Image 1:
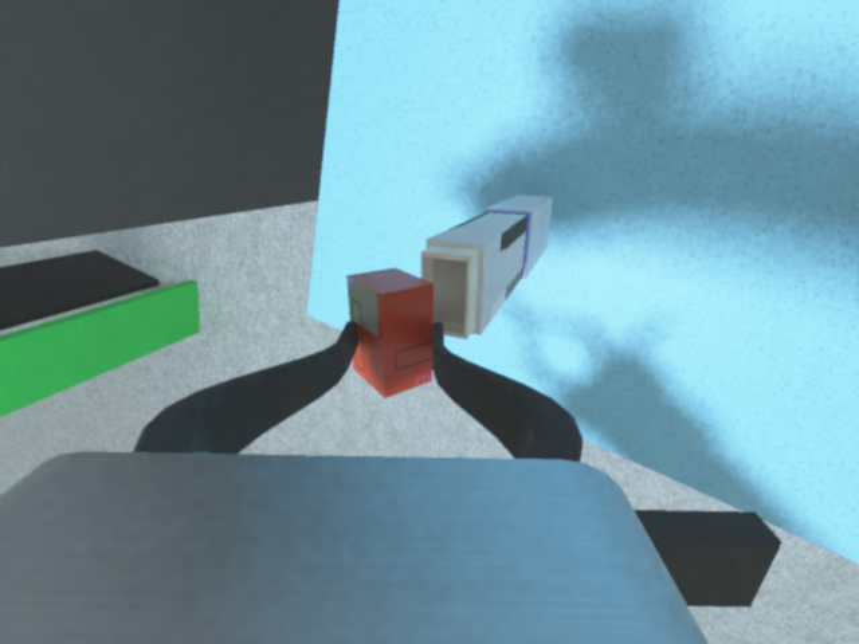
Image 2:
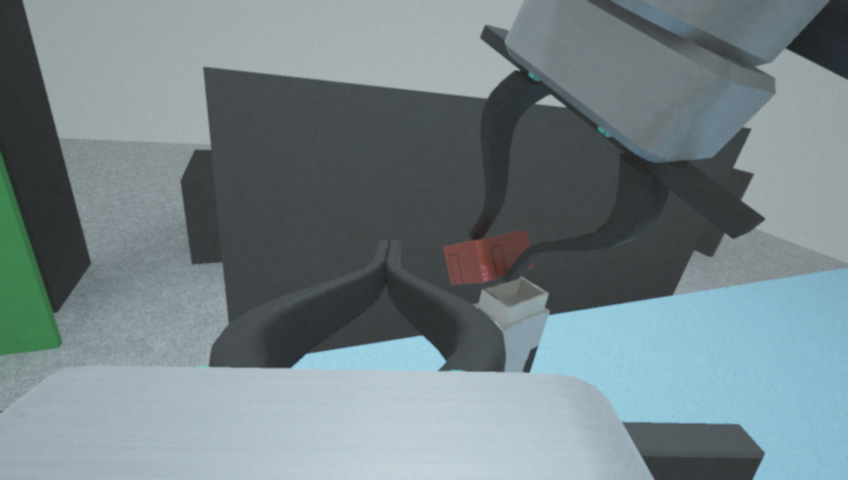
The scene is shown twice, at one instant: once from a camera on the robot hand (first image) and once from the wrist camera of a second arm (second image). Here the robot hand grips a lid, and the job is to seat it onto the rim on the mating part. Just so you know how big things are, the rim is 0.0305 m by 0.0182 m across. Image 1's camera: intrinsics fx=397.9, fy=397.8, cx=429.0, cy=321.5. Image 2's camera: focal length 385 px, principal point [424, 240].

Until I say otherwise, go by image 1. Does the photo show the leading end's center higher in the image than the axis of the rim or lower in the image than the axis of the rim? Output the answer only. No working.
lower
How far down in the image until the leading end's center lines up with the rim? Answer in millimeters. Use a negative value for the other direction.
-9.4
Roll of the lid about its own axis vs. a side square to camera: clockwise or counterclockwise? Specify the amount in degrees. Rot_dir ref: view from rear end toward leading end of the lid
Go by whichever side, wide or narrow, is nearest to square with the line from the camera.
26.7° clockwise
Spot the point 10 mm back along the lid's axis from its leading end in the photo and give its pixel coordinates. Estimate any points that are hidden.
[389, 329]
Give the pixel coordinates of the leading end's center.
[413, 323]
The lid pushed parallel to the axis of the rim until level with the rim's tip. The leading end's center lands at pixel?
[421, 317]
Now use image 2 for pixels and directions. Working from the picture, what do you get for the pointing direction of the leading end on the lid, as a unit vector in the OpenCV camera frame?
[0.20, 0.98, -0.02]
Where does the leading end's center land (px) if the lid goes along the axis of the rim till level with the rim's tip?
[490, 286]
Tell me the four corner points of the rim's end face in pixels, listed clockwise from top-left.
[482, 289], [521, 276], [548, 293], [509, 308]
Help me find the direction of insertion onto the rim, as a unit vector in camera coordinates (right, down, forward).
[-0.13, 0.90, 0.42]
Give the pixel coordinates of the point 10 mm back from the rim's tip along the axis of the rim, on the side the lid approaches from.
[520, 274]
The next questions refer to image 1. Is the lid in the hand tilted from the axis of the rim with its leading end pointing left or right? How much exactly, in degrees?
32.0° right
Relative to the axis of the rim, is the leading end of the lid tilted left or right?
right
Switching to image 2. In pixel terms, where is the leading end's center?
[492, 276]
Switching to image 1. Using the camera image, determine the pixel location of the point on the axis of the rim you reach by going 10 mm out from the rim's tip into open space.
[433, 305]
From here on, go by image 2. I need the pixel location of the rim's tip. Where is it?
[515, 291]
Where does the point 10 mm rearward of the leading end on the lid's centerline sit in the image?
[488, 256]
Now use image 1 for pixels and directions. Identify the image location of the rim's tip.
[444, 296]
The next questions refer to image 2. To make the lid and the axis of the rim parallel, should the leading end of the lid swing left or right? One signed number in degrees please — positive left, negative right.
25.3
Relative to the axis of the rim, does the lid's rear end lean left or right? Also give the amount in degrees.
25.3° left
